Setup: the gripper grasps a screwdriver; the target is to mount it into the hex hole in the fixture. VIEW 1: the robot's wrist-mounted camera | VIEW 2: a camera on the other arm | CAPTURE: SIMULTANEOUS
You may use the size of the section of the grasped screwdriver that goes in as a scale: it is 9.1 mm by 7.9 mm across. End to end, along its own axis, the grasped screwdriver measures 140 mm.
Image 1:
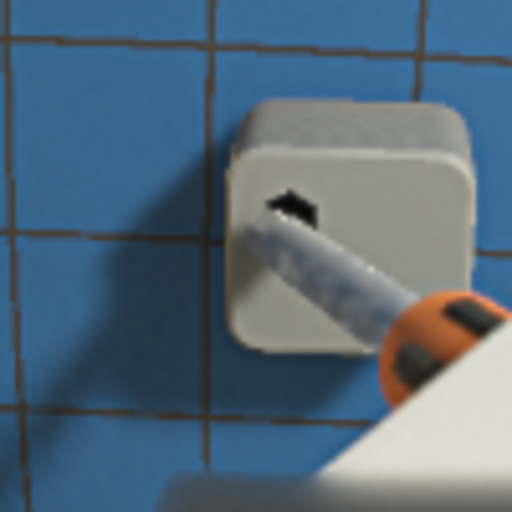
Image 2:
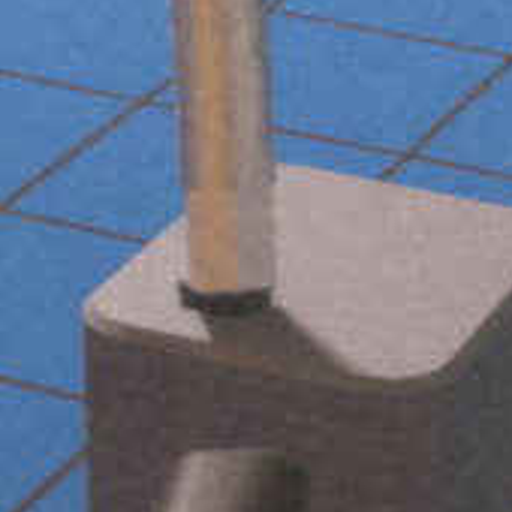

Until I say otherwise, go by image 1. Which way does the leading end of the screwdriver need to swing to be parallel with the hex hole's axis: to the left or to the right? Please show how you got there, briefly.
Leading end at (271, 234)
50 mm back along its center line: (357, 297)
If it were straight, that would be at (249, 369)
The difference has a component of 96.4 px to the right
At about 7.27 px/mm, that's 96.4 / 7.27 = 13.3 mm
Its back end leans asin(13.3 / 50) = 15° that way, so its leading end points to the left
=> Right

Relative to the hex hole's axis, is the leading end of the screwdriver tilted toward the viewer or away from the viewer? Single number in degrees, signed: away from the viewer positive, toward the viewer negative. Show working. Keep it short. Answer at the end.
Leading end at (271, 234)
50 mm back along its center line: (357, 297)
If it were straight, that would be at (249, 369)
The difference has a component of 77.2 px toward the viewer
At about 6.59 px/mm, that's 77.2 / 6.59 = 11.7 mm
Its back end leans asin(11.7 / 50) = 14° that way, so its leading end points away from the viewer
=> +14

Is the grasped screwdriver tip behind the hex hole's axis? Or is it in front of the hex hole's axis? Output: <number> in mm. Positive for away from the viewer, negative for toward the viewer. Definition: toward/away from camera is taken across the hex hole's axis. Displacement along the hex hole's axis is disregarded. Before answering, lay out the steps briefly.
Image 1: leading end at (271, 234), hex hole at (288, 219)
Image 2: leading end at (233, 291), hex hole at (227, 293)
Let g be the gap along the axis, d the offset away from image 1's camera, and s the offset to the right in image 1
s ≈ -2.6 mm
In image 1 it looks 2.8 mm out along the axis: 0.37 g + 0.93 d + 0.01 s = 2.8
In image 2 it looks 0.2 mm out along the axis: 0.89 g - 0.24 d + 0.38 s = 0.2
Solving: g = 1.9 mm, d = 2.3 mm
=> +2.3
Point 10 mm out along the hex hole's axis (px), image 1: (285, 242)
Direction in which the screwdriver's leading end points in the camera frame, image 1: [-0.41, -0.21, 0.89]
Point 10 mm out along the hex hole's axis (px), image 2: (228, 198)
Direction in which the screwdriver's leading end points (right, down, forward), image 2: [0.03, 0.99, 0.11]
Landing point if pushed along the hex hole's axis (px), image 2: (233, 309)
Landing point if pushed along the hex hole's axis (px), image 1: (271, 230)

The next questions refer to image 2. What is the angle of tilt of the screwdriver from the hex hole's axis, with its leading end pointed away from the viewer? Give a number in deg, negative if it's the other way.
-20

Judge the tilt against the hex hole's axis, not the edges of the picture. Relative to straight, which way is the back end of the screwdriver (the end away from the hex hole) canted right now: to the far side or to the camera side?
Far side
